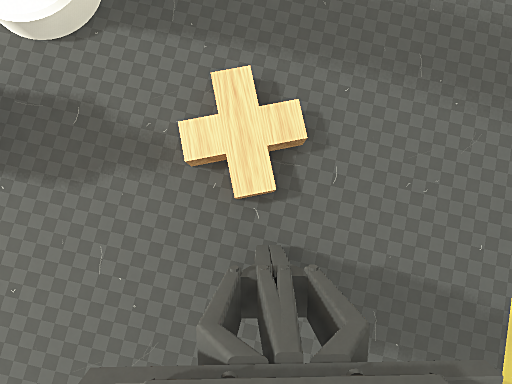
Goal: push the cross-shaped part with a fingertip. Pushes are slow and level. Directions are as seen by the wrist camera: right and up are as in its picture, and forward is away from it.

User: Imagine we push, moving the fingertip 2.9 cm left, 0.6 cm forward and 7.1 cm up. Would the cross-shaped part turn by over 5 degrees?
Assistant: Yes.

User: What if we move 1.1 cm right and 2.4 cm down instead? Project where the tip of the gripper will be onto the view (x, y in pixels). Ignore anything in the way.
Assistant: (285, 295)

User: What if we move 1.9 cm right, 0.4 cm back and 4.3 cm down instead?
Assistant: (297, 326)
